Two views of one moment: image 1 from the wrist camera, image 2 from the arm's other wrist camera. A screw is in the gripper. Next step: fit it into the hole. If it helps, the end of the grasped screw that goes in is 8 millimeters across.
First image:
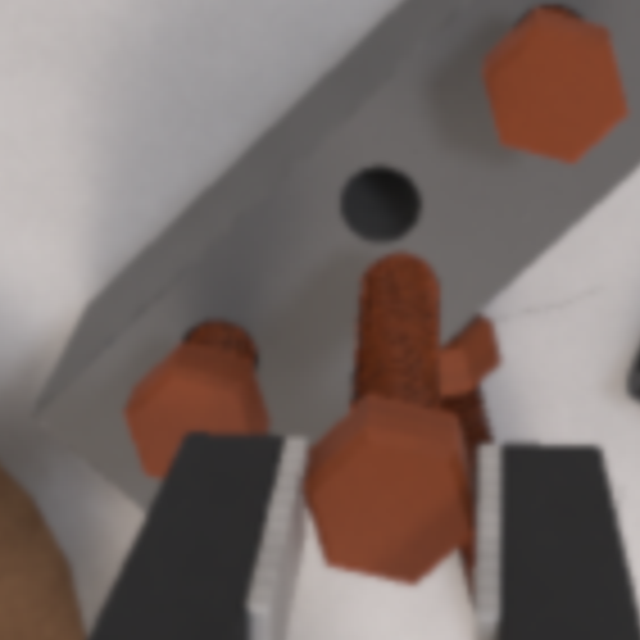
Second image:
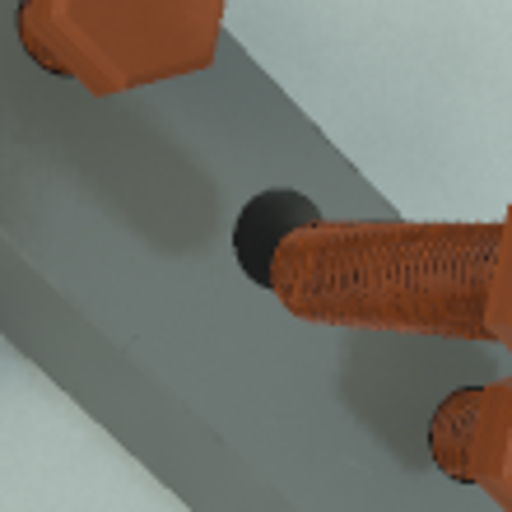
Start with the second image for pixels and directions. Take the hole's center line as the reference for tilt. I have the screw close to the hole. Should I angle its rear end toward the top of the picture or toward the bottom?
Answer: Top

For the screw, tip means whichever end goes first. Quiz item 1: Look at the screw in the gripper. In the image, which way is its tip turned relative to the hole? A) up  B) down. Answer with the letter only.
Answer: A

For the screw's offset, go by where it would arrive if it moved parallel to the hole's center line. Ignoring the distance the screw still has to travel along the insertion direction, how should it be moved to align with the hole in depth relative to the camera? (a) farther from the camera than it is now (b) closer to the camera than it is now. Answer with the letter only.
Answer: a

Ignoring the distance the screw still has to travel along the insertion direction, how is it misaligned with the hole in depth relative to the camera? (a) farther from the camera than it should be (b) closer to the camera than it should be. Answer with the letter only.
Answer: b
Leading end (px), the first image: [400, 287]
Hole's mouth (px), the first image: [380, 204]
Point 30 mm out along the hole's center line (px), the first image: [360, 317]
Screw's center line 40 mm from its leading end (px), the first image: [392, 479]
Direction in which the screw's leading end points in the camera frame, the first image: [-0.04, -0.31, 0.95]
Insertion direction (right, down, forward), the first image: [-0.01, -0.31, 0.95]
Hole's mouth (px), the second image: [281, 239]
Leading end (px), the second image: [316, 272]
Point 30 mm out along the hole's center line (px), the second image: [447, 229]
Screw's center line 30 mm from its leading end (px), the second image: [509, 282]
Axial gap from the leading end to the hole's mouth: 15 mm
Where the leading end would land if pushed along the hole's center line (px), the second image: [244, 274]
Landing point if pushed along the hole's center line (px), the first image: [407, 235]

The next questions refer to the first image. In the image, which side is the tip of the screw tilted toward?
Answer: Left

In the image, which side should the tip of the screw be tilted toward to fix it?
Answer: Right
